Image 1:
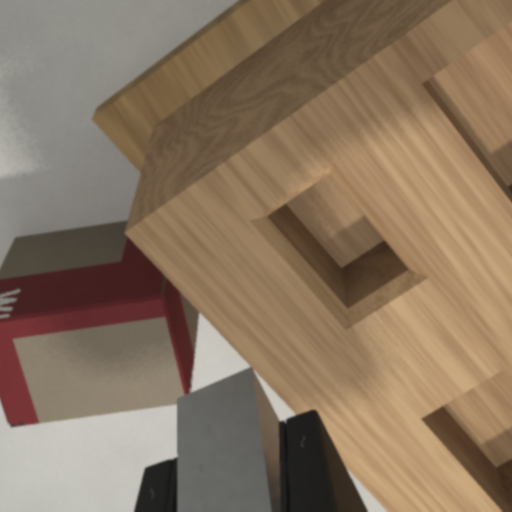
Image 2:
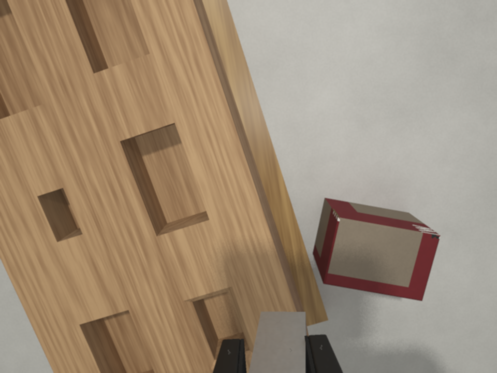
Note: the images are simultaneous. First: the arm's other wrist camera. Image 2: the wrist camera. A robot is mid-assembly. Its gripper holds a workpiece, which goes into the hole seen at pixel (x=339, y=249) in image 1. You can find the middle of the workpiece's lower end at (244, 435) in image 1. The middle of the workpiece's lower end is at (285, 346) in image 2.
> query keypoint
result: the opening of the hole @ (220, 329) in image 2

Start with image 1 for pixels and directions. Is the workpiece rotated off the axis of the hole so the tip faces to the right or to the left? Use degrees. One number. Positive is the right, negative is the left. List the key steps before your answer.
Tip at (244, 435)
10 mm back along its center line: (250, 484)
If it were straight, that would be at (243, 488)
The difference has a component of 6.9 px to the right
At about 7.62 px/mm, that's 6.9 / 7.62 = 0.9 mm
Its tail end leans asin(0.9 / 10) = 5° that way, so its tip points to the left
Answer: -5

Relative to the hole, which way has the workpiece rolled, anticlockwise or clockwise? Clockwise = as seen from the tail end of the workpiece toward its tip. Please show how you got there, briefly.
Across its tip, its midline runs from (214, 448) to (274, 422)
Matched to the hole, that would run from (219, 453) to (270, 416)
So it's rolled about 14° clockwise
Answer: Clockwise

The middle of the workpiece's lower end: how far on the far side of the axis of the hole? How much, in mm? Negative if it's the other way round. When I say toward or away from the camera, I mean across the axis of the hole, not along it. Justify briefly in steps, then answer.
Image 1: tip at (244, 435), hole at (339, 249)
Image 2: tip at (285, 346), hole at (220, 329)
Let g be the gap along the axis, d the offset away from image 1's camera, and s the offset to the right in image 1
s ≈ -15.9 mm
In image 1 it looks 23.6 mm out along the axis: 0.52 g + 0.85 d + 0.09 s = 23.6
In image 2 it looks 1.2 mm out along the axis: 0.51 g - 0.86 d - 0.08 s = 1.2
Solving: g = 24.4 mm, d = 14.5 mm
Answer: 14.5

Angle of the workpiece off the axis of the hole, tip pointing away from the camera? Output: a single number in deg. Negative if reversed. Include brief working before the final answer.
If it were straight, the workpiece would be seen about 41° from end-on
It's seen about 38° from end-on
Its tail end leans 41 - 38 = 3° nearer to the camera, so its tip points further from the camera
Answer: 3

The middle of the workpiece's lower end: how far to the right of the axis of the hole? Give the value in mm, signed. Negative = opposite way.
-15.9

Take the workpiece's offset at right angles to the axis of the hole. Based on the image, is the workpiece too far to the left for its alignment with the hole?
Yes

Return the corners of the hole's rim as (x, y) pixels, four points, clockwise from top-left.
(267, 222), (330, 178), (411, 276), (348, 315)

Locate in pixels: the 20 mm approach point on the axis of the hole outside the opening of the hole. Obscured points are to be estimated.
(351, 323)

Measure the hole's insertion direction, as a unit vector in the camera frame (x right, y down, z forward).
[0.00, -0.36, 0.93]

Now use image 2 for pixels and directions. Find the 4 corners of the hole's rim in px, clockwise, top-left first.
(191, 304), (227, 293), (249, 353), (213, 363)

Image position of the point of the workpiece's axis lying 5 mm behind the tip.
(284, 358)

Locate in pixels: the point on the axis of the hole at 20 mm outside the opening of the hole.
(213, 368)

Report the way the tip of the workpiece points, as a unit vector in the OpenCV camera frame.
[0.13, -0.23, 0.96]

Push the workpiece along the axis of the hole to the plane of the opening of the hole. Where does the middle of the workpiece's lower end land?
(280, 302)

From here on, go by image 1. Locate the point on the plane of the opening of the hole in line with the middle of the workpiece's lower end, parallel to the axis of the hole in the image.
(246, 331)
